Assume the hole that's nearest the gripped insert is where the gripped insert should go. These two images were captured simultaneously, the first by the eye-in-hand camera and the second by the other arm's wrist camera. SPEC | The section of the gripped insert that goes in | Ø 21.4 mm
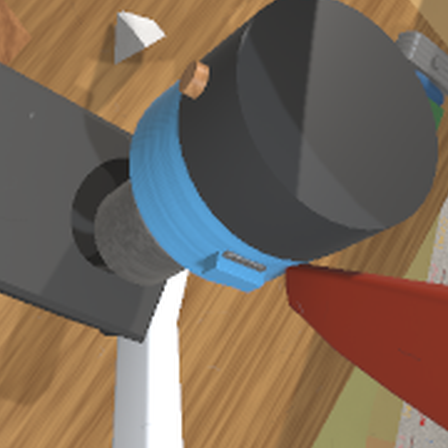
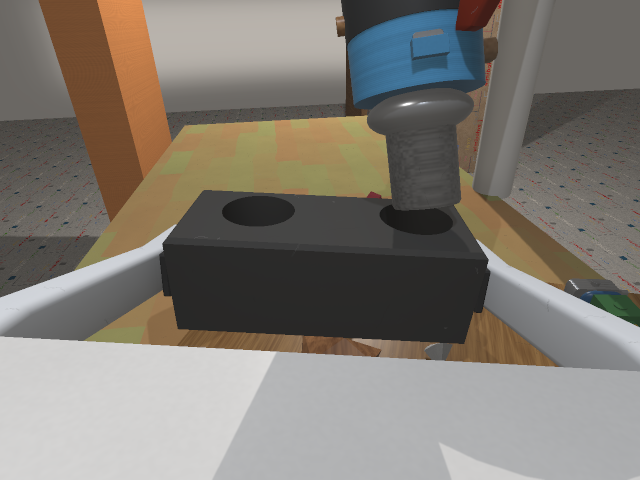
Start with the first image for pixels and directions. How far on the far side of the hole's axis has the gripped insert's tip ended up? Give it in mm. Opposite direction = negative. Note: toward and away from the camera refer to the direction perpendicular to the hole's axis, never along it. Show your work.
The first image: tip at (140, 235), hole at (124, 215)
The second image: tip at (426, 205), hole at (415, 217)
Let g be the gap along the axis, d the offset away from the first image's camera, and s the offset downward in the first image
s ≈ 3.7 mm
In the first image it looks 3.9 mm out along the axis: 0.5 g + 0.87 d - 0.02 s = 3.9
In the second image it looks 4.5 mm out along the axis: 0.91 g + 0.2 d - 0.37 s = 4.5
Solving: g = 6.2 mm, d = 1.0 mm
So: 1.0
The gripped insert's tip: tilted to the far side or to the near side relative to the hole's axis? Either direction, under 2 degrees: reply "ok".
far side
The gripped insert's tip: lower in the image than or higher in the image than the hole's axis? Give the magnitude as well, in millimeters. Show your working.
Tip at (140, 235), hole at (124, 215)
Gap along the axis ≈ 6.2 mm
Pushed straight in, it lands at (125, 233)
Its miss has a component of 17.5 px toward the bottom of the picture
Scale that way ≈ 4.79 px/mm
Offset = 17.5 / 4.79 = 3.7 mm
So: lower, 3.7 mm
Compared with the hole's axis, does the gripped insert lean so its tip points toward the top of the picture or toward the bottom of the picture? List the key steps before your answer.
Tip at (140, 235)
50 mm back along its center line: (278, 148)
If it were straight, that would be at (296, 260)
The difference has a component of 107.9 px toward the top of the picture
At about 6.0 px/mm, that's 107.9 / 6.0 = 18.0 mm
Its back end leans asin(18.0 / 50) = 21° that way, so its tip points toward the bottom of the picture
So: down
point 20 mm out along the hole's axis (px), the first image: (175, 221)
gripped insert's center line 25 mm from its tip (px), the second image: (419, 125)
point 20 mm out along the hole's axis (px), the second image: (425, 160)
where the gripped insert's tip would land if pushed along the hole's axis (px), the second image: (423, 222)
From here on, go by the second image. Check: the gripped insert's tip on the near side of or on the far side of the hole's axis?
near side
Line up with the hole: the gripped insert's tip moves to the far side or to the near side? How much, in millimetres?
far side, 2.7 mm
